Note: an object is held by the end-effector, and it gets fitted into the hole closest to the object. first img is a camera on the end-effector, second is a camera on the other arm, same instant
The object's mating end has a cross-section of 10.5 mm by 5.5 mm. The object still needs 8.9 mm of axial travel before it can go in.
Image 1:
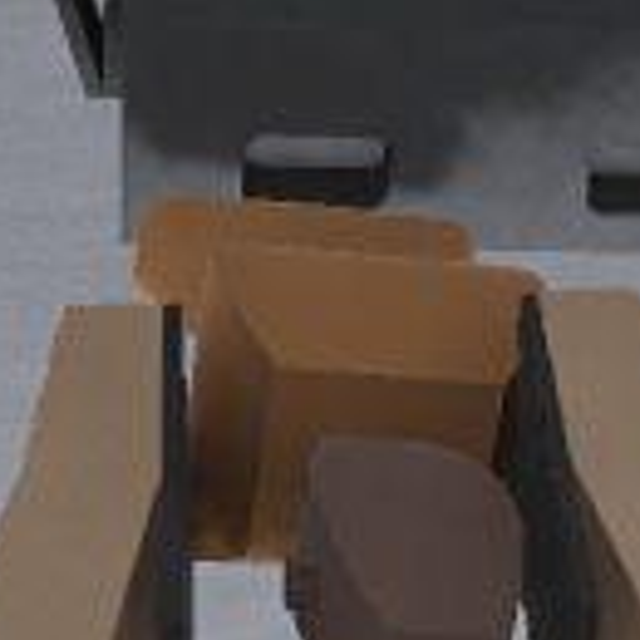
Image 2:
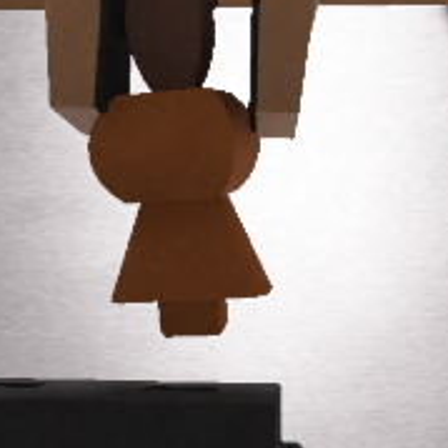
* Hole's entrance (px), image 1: (317, 174)
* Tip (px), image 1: (295, 231)
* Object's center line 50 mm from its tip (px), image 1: (402, 555)
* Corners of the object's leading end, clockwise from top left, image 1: (242, 198), (357, 208), (348, 264), (233, 254)
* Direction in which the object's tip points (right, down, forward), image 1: [-0.11, -0.36, 0.93]
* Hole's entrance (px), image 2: (180, 387)
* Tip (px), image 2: (195, 332)
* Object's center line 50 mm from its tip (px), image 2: (171, 29)
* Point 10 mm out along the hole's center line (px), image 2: (182, 324)
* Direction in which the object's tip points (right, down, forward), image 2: [0.07, 1.00, 0.03]
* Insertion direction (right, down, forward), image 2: [-0.02, 0.98, -0.18]
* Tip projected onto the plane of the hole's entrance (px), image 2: (192, 388)
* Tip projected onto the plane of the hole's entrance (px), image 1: (291, 170)
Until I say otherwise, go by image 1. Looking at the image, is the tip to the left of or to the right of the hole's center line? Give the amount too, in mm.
Left, 2.1 mm
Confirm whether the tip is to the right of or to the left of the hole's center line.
Left
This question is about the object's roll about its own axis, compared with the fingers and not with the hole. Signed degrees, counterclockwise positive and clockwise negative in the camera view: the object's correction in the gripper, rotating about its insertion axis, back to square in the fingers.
9.7°
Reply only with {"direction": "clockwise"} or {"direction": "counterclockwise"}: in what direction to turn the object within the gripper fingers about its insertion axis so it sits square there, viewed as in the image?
{"direction": "counterclockwise"}
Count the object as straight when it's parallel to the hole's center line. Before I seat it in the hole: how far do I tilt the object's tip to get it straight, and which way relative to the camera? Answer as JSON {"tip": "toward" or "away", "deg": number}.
{"tip": "toward", "deg": 11.5}
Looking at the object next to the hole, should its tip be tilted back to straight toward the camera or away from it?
Its tip should be tilted back toward the camera.
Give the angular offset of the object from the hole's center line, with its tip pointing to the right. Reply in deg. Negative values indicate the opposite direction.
-6.1
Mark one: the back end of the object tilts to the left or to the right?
right
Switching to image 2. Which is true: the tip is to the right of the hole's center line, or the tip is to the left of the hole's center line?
Right
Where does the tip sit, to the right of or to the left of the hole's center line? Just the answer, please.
Right
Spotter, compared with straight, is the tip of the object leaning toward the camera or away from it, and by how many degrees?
Away from the camera, 11.1°
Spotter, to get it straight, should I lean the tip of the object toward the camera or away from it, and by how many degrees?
Toward the camera, 11.1°
